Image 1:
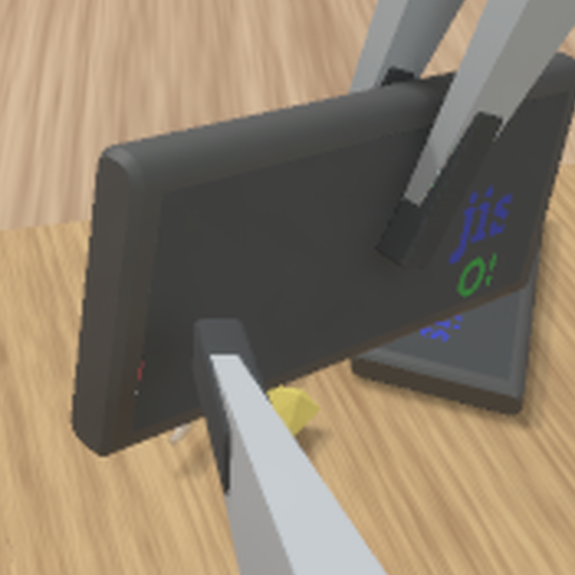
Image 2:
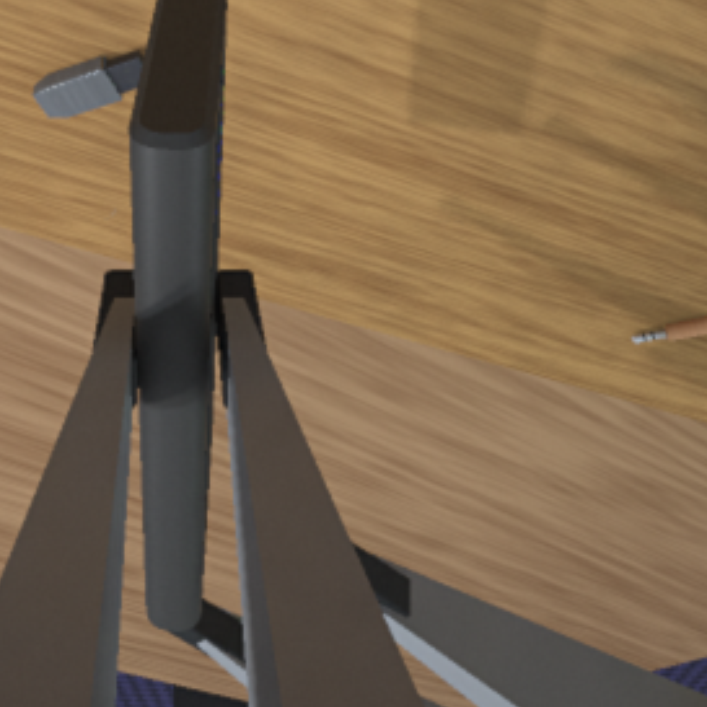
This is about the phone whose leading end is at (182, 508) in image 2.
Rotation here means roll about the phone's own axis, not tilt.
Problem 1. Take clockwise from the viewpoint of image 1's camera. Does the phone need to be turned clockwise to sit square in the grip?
yes

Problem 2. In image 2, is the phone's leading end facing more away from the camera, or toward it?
away
